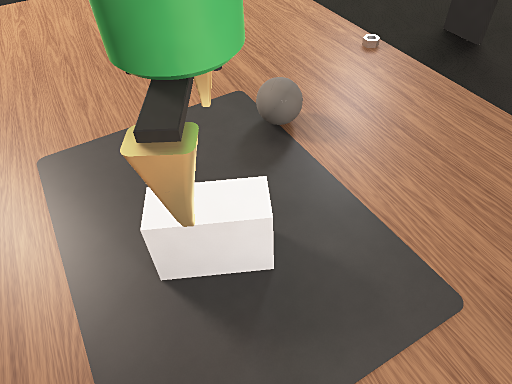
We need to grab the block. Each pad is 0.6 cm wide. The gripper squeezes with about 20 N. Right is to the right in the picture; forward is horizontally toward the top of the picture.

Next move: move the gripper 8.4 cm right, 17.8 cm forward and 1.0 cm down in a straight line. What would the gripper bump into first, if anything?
Nothing
